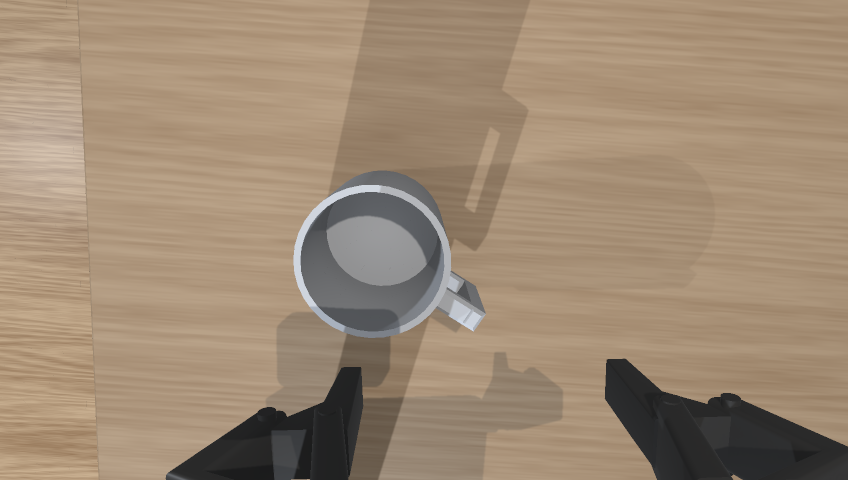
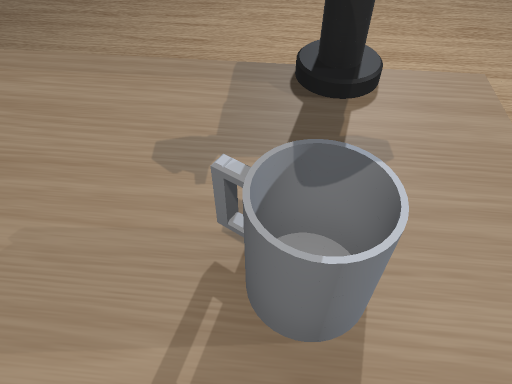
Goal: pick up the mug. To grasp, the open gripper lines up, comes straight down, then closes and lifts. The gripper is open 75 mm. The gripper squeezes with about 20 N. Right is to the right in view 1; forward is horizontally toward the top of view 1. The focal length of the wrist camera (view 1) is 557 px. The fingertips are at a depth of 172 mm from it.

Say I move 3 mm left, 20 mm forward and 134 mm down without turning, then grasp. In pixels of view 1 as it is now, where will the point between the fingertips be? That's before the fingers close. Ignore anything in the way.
(449, 235)

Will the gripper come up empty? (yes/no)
no

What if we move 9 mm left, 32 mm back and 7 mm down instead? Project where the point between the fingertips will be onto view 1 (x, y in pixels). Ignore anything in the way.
(453, 463)

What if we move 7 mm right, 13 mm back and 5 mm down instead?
(503, 413)

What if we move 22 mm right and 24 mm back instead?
(552, 453)

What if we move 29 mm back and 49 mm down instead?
(468, 395)

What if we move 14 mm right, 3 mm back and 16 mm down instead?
(519, 369)

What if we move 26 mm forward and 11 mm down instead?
(481, 292)

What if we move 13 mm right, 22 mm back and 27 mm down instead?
(508, 405)

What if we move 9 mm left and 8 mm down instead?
(454, 371)
